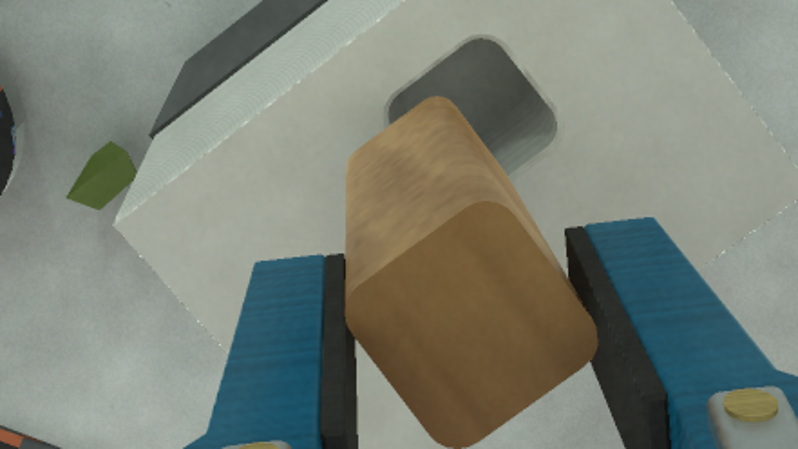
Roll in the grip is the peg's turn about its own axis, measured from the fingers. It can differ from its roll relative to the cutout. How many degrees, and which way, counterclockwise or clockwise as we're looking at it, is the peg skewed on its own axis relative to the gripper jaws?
30 degrees counterclockwise
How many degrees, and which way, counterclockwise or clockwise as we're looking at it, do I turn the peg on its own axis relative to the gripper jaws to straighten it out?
30 degrees clockwise
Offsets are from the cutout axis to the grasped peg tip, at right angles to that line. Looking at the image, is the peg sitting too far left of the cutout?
Yes
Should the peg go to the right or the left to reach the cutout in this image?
The right
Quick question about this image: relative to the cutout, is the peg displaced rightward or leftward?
It's displaced leftward.
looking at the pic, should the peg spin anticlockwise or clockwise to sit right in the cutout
anticlockwise
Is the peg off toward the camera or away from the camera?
away from the camera
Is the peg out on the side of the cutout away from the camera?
Yes
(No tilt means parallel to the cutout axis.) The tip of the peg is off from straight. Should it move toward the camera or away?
toward
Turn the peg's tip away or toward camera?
toward
